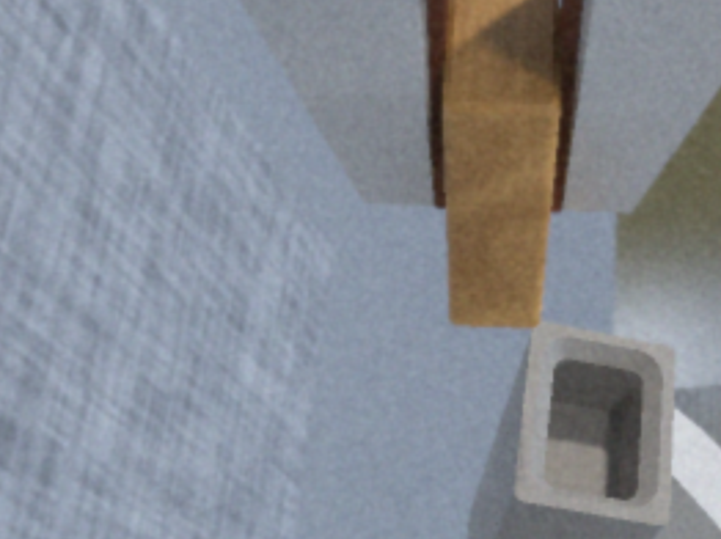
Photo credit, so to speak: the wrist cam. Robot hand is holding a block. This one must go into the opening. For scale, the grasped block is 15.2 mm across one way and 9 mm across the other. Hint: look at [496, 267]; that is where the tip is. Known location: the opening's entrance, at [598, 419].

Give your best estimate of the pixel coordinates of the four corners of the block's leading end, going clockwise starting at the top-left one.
[460, 211], [535, 214], [534, 327], [454, 324]

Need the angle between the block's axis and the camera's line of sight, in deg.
36.3 degrees

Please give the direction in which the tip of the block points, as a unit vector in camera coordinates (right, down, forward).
[-0.03, 0.49, 0.87]

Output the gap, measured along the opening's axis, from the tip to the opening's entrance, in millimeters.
11.3 mm

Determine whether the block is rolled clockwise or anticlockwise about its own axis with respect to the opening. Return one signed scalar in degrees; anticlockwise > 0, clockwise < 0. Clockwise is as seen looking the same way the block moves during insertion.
5.0

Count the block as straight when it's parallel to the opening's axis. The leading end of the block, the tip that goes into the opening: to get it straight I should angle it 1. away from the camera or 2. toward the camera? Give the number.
2

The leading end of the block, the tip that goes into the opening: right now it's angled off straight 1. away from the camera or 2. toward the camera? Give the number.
1

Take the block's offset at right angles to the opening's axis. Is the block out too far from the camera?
Yes

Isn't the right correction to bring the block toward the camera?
Yes

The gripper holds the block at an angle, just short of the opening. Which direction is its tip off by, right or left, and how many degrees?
Right, 7.6 degrees

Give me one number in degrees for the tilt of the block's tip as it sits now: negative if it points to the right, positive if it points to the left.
-7.6°
